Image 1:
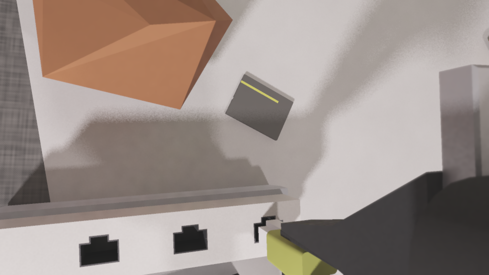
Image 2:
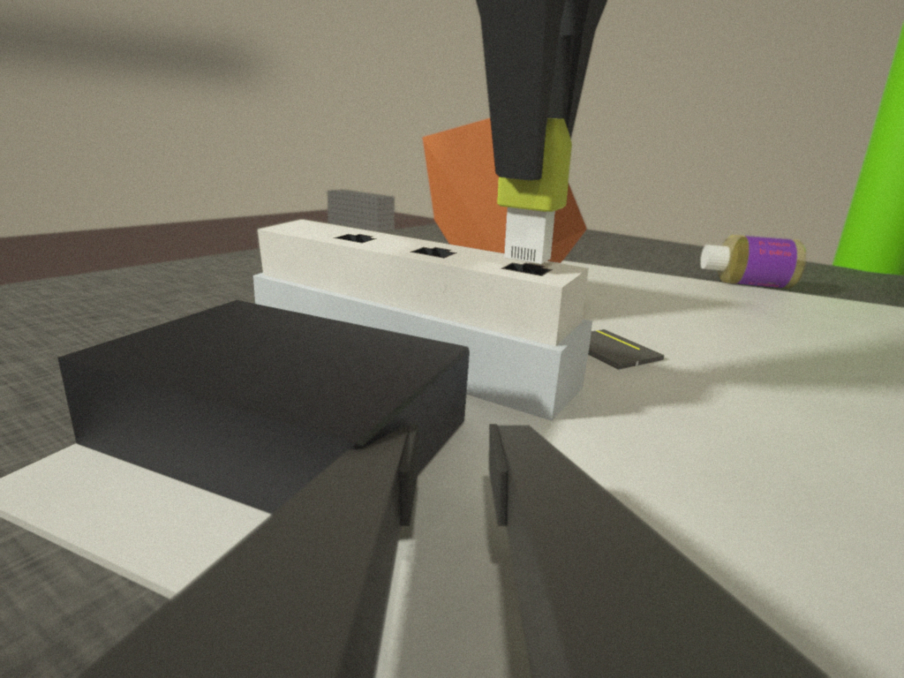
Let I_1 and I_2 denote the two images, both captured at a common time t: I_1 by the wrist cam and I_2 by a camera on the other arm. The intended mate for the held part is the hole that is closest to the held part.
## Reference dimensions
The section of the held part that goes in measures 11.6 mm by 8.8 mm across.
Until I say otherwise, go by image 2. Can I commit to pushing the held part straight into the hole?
Yes. It's lined up and straight, so guide it straight in.
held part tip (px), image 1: [271, 233]
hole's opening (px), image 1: [268, 231]
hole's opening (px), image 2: [526, 269]
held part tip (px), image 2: [527, 258]
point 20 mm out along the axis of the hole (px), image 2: [531, 199]
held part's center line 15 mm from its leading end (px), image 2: [531, 206]
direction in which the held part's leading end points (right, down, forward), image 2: [-0.02, 0.91, 0.42]
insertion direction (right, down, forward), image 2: [-0.02, 0.91, 0.42]
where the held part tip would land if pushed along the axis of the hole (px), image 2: [526, 269]
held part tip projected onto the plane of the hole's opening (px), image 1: [268, 231]
